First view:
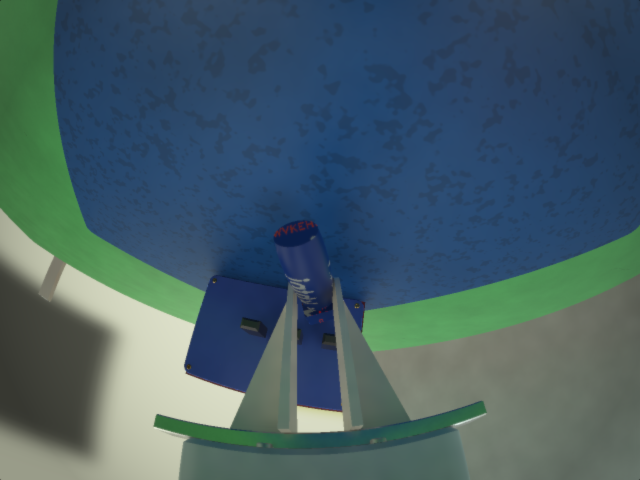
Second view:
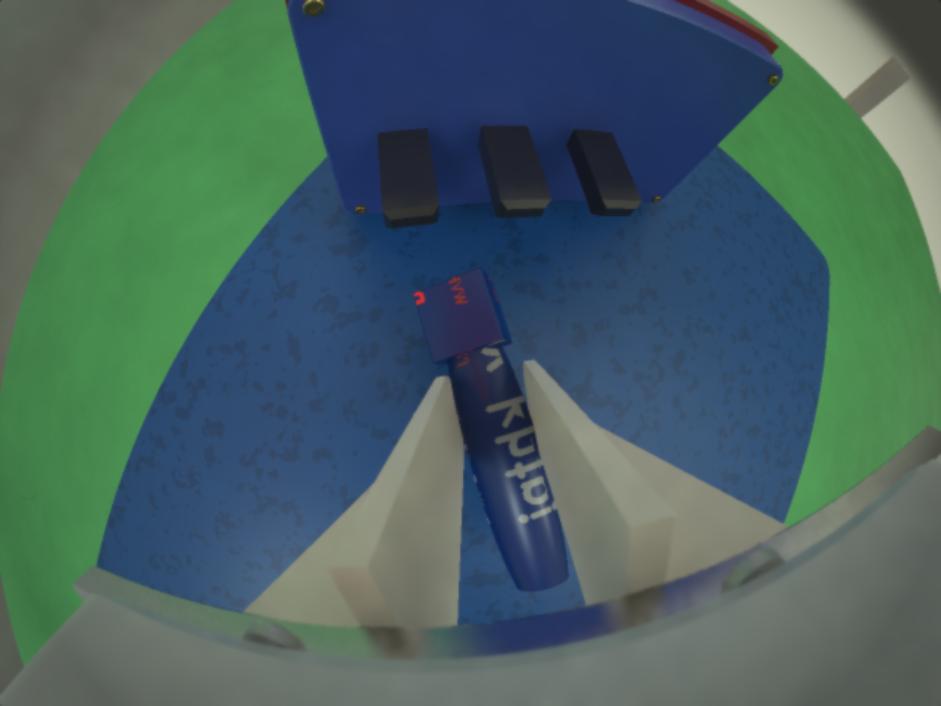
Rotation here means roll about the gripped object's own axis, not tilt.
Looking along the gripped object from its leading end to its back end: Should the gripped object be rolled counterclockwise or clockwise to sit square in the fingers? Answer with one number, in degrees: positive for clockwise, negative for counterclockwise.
-11.7
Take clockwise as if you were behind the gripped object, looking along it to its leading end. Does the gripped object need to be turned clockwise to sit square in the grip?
yes
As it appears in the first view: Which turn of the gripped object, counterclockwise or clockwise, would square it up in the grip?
clockwise
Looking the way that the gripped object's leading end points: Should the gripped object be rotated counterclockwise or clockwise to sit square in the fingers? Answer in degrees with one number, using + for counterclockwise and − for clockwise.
-11.7
